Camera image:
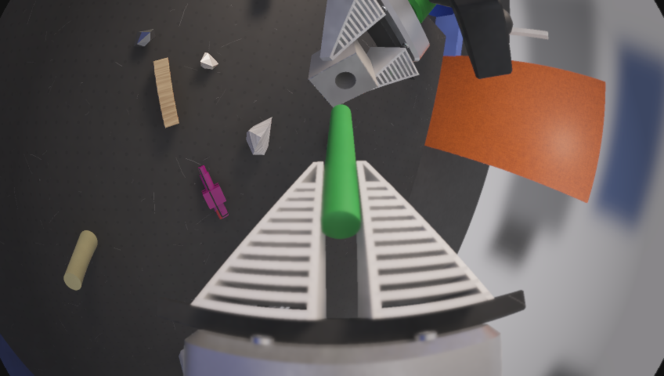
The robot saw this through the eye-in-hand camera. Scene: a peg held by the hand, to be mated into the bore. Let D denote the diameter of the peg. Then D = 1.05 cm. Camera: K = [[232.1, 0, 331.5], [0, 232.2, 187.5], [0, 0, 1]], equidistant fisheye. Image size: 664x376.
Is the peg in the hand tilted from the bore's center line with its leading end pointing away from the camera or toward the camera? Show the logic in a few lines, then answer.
If it were straight, the peg would be seen about 40° from end-on
It's seen about 21° from end-on
Its rear end leans 40 - 21 = 19° toward the camera, so its leading end points away from the camera
=> Away
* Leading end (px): [340, 113]
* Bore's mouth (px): [345, 80]
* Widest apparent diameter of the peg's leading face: 20 px
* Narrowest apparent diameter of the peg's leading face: 18 px
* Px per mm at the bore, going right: 1.6
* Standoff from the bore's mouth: 30.9 mm
